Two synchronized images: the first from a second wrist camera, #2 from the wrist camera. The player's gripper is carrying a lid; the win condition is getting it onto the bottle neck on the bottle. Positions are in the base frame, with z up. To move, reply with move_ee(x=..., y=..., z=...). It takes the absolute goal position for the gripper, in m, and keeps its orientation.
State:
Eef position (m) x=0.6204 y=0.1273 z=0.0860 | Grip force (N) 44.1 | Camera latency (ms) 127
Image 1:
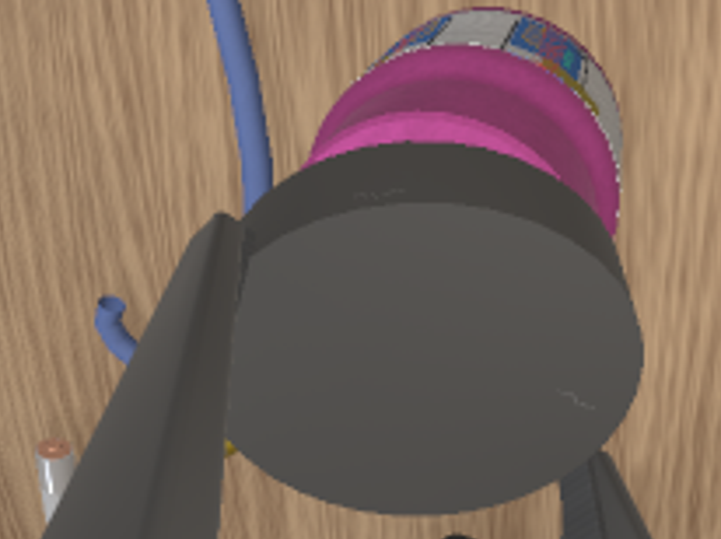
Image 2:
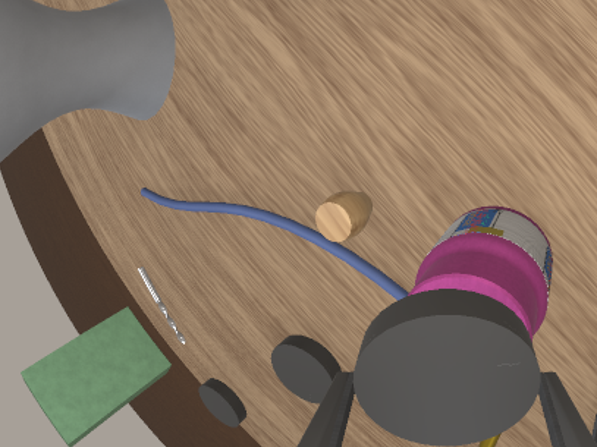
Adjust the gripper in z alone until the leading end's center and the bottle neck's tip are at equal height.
move_ee(x=0.6204, y=0.1273, z=0.0667)
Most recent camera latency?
127 ms
